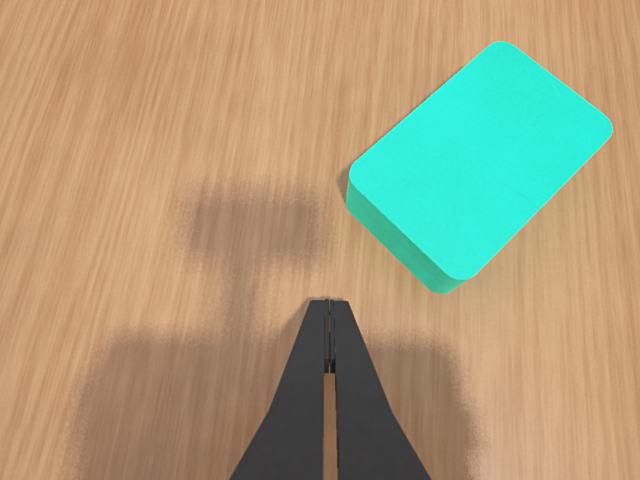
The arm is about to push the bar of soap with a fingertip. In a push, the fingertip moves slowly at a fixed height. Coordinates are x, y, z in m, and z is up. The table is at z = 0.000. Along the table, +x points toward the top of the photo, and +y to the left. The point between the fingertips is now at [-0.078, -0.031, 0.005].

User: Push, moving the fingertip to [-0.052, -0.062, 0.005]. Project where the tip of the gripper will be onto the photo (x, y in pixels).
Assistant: [418, 229]

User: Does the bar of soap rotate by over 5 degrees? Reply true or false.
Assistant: false
